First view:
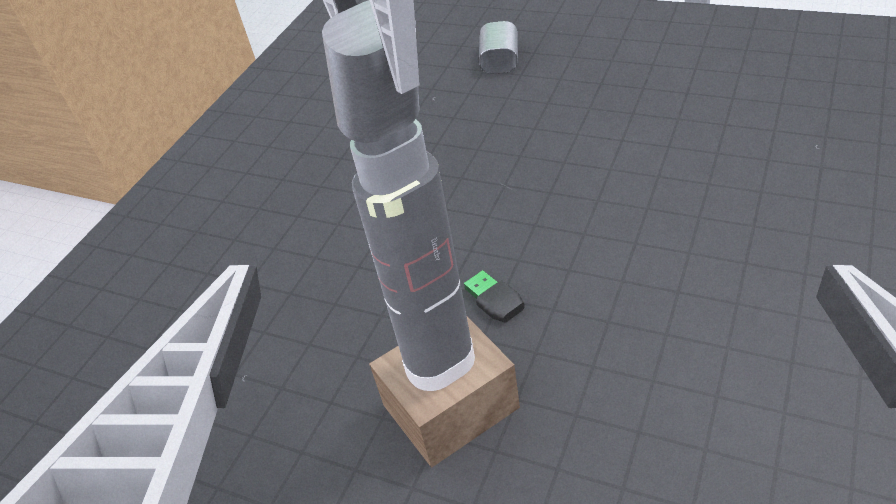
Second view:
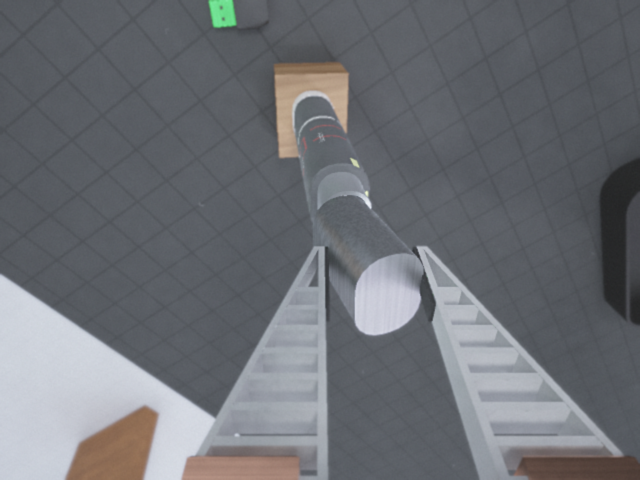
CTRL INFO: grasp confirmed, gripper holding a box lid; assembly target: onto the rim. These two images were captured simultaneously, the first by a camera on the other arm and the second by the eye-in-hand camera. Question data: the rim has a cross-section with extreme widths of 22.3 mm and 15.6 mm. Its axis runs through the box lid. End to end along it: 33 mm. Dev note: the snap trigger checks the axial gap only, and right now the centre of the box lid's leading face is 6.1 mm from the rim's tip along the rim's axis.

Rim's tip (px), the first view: [385, 136]
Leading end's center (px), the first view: [378, 115]
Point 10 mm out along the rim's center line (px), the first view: [379, 108]
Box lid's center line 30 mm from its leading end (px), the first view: [369, 34]
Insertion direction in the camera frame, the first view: [0.14, 0.70, 0.70]
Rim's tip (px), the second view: [346, 222]
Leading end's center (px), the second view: [340, 231]
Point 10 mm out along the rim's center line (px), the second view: [351, 238]
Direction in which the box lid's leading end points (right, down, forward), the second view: [-0.33, -0.50, 0.80]
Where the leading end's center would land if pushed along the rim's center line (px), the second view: [338, 221]
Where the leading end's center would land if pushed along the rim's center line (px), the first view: [382, 131]

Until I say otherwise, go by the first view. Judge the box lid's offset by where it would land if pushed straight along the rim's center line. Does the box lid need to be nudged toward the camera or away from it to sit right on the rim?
Toward it

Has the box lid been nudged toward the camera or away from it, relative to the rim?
Away from it

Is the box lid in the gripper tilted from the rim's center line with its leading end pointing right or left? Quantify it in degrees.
Left, 5 degrees

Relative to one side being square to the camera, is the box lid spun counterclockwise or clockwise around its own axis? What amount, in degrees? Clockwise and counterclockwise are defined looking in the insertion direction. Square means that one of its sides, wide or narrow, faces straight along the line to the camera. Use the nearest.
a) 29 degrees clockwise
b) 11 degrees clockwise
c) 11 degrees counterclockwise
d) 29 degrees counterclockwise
d

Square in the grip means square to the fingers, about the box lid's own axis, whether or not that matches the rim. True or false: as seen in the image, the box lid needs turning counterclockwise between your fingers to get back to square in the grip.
False

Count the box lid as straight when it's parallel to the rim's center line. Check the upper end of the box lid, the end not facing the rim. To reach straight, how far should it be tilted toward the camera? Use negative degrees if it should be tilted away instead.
-11°

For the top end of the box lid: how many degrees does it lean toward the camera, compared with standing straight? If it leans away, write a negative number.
+11°
